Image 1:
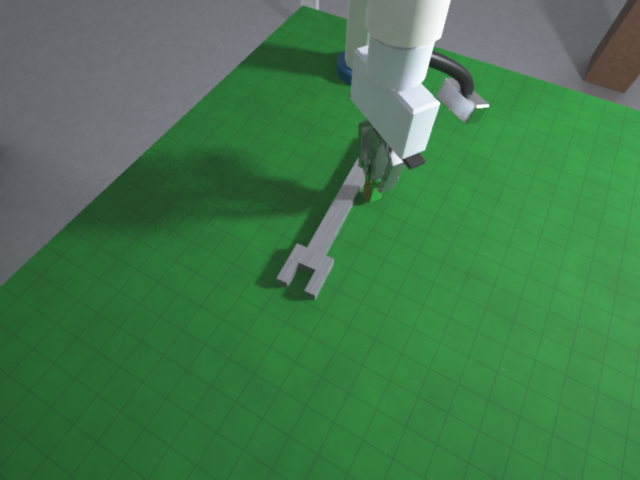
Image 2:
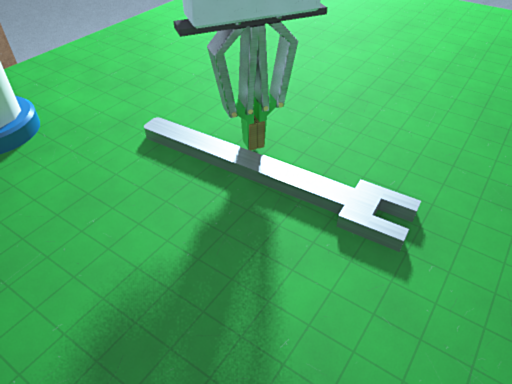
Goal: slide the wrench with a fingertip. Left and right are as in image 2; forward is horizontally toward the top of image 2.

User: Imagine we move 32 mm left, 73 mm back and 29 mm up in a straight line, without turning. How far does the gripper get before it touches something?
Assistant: About 7 mm
